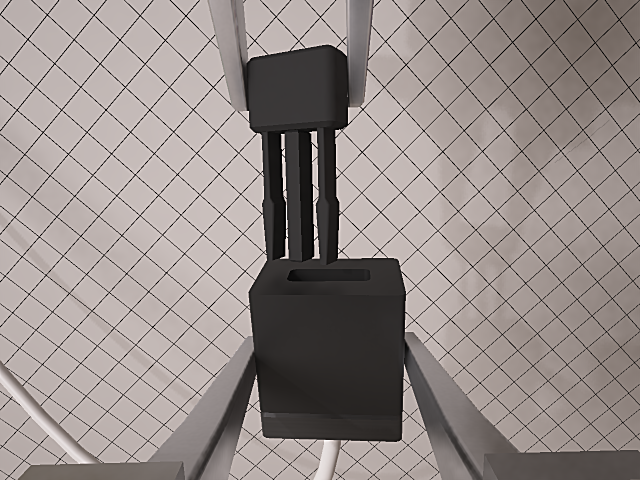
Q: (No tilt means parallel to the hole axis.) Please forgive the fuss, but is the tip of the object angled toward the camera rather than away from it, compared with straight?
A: Yes
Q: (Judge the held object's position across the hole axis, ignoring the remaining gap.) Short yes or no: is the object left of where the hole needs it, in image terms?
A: Yes
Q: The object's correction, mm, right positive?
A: 5.8 mm
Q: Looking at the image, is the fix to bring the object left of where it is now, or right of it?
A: The fix is to bring it right.
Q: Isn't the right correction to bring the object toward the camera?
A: Yes
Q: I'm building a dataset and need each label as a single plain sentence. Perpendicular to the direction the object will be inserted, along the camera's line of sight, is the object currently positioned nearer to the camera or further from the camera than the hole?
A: It is positioned further from the camera.
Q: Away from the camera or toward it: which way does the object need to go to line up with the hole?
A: toward
